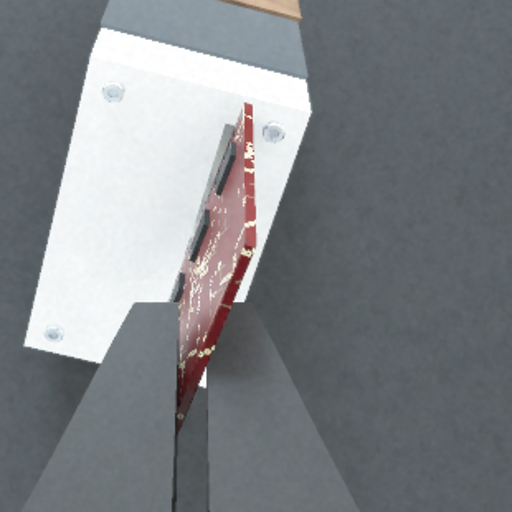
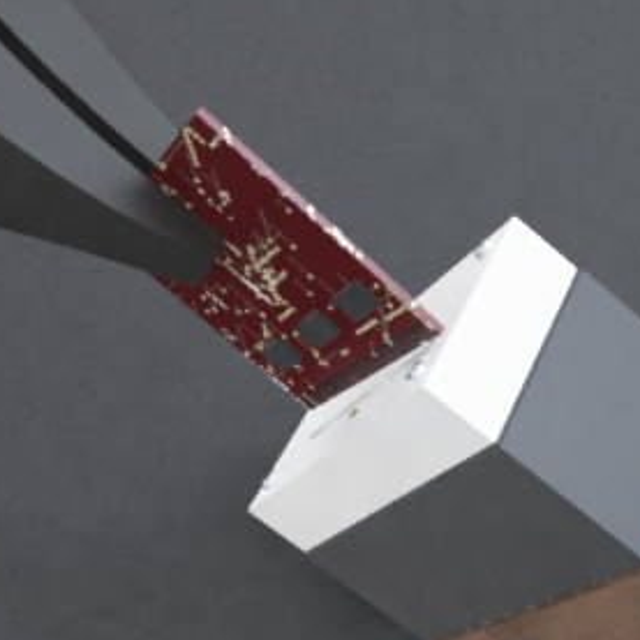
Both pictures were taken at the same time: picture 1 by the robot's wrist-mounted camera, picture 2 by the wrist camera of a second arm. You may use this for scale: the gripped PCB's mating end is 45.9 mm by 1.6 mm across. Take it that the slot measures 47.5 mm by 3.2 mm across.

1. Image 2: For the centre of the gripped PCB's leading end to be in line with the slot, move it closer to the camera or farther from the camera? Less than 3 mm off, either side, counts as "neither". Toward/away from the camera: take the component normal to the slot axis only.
Farther
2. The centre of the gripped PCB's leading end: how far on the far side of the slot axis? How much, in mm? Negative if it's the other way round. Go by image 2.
-5.1
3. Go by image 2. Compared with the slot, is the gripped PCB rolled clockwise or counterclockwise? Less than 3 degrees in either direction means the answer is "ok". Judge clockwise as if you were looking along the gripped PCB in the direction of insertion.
Clockwise
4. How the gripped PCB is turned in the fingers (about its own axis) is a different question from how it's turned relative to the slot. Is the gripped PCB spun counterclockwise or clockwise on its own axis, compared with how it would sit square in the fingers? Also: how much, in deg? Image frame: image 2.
19 degrees clockwise
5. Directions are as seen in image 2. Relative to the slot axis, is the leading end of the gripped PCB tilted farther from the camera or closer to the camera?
Farther
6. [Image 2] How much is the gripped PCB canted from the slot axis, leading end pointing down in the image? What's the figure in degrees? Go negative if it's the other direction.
3
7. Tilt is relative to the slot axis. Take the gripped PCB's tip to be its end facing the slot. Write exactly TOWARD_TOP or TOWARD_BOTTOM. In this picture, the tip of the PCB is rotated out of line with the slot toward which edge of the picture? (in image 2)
TOWARD_BOTTOM
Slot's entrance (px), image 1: [201, 229]
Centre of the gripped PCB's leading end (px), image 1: [207, 208]
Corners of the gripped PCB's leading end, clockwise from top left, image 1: [243, 103], [251, 106], [174, 303], [167, 301]
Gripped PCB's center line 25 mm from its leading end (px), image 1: [202, 279]
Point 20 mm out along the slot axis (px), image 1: [197, 292]
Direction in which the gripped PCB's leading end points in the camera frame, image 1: [0.04, -0.36, 0.93]
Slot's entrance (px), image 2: [364, 396]
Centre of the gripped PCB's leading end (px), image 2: [372, 373]
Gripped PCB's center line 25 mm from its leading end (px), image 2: [264, 279]
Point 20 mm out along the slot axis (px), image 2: [276, 328]
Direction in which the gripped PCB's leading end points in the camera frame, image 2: [0.73, 0.63, 0.25]
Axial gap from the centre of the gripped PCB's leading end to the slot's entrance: 2.3 mm
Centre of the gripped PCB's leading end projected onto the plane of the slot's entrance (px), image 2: [382, 381]
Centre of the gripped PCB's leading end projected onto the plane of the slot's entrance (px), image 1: [207, 201]
